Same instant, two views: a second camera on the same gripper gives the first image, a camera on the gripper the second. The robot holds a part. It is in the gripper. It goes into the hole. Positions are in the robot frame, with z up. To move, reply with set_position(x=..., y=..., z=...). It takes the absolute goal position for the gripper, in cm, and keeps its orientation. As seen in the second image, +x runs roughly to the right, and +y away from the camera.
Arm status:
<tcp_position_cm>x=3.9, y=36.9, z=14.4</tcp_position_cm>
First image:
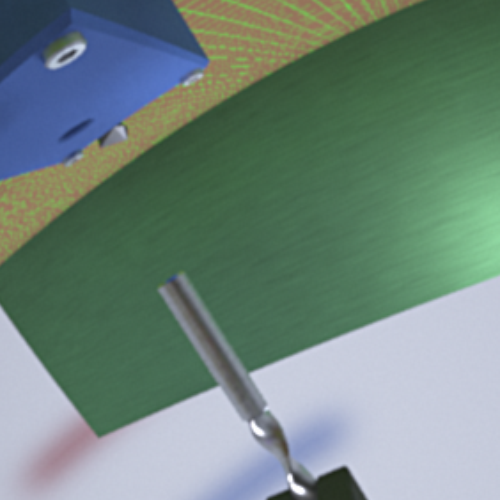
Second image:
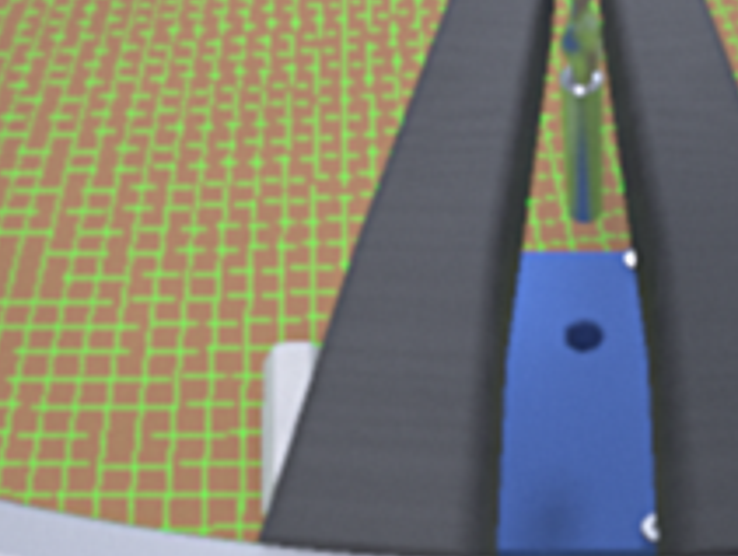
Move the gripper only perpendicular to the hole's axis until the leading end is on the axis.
set_position(x=3.9, y=36.8, z=14.4)
